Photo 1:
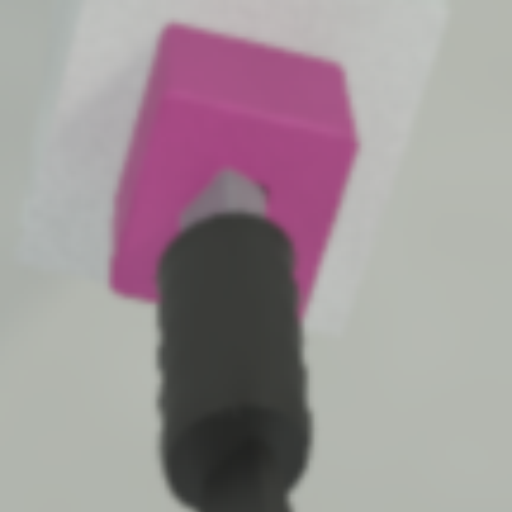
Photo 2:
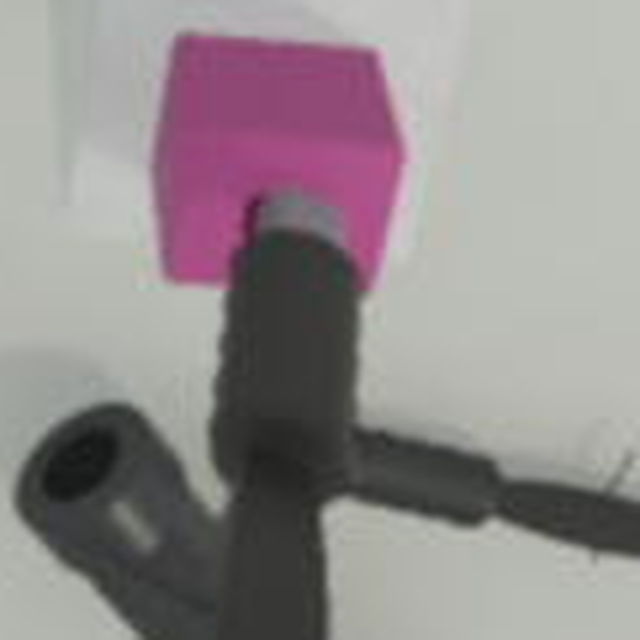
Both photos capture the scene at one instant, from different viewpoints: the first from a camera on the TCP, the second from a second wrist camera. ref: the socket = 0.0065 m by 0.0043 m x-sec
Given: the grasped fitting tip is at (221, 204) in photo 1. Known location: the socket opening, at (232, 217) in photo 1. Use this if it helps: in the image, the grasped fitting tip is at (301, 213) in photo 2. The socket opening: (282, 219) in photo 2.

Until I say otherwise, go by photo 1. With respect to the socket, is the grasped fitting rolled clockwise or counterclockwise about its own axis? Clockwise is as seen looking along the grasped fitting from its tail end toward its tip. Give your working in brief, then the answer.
Across its tip, its midline runs from (201, 191) to (241, 216)
Matched to the socket, that would run from (196, 199) to (246, 209)
So it's rolled about 23° clockwise
Answer: Clockwise
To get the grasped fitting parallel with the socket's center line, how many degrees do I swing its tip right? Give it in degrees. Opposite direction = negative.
0
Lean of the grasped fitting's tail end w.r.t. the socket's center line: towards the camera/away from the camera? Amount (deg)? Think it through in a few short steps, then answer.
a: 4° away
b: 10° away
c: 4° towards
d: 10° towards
Tip at (221, 204)
30 mm back along its center line: (238, 486)
If it were straight, that would be at (232, 416)
The difference has a component of 74.4 px away from the camera
At about 13.84 px/mm, that's 74.4 / 13.84 = 5.4 mm
Its tail end leans asin(5.4 / 30) = 10° that way, so its tip points towards the camera
Answer: b
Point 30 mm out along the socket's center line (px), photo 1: (245, 430)
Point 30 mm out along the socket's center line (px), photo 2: (334, 482)
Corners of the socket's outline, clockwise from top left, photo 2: (246, 194), (328, 200), (318, 243), (238, 237)
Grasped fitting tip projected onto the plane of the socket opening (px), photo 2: (300, 208)
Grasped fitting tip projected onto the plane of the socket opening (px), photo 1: (221, 199)
